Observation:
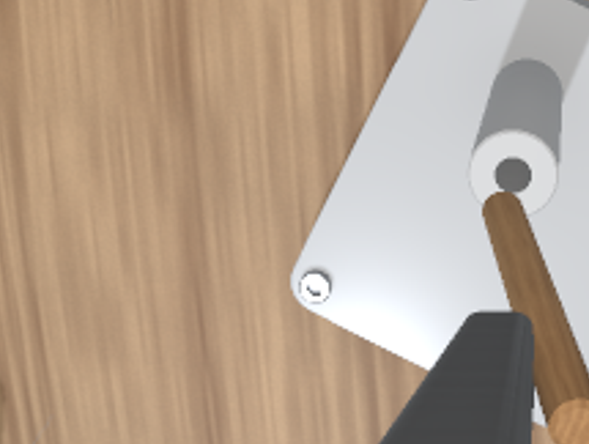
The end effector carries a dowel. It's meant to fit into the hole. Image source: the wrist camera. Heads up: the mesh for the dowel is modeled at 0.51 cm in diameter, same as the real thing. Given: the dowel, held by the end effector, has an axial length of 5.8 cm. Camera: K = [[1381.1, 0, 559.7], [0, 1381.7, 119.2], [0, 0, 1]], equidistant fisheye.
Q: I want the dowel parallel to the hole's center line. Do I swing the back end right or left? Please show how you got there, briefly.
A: Tip at (502, 209)
50 mm back along its center line: (564, 386)
If it were straight, that would be at (473, 365)
The difference has a component of 90.2 px right
At about 11.15 px/mm, that's 90.2 / 11.15 = 8.1 mm
Its back end leans asin(8.1 / 50) = 9° that way, so its tip points left
Answer: Left
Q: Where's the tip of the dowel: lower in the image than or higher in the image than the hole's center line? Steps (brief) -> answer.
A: Tip at (502, 209), hole at (513, 175)
Gap along the axis ≈ 26.9 mm
Pushed straight in, it lands at (511, 156)
Its miss has a component of 18.7 px up in the image
Scale that way ≈ 6.78 px/mm
Offset = 18.7 / 6.78 = 2.8 mm
Answer: Higher
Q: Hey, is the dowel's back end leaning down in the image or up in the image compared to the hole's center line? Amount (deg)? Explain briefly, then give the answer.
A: Tip at (502, 209)
50 mm back along its center line: (564, 386)
If it were straight, that would be at (473, 365)
The difference has a component of 23.8 px down in the image
At about 10.21 px/mm, that's 23.8 / 10.21 = 2.3 mm
Its back end leans asin(2.3 / 50) = 3° that way, so its tip points up in the image
Answer: Down, 3°
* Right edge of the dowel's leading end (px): (517, 208)
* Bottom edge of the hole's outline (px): (513, 193)
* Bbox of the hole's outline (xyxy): [494, 157, 531, 193]
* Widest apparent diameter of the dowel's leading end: 31 px
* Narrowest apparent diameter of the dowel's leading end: 29 px
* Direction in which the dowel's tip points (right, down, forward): [-0.15, -0.26, 0.95]
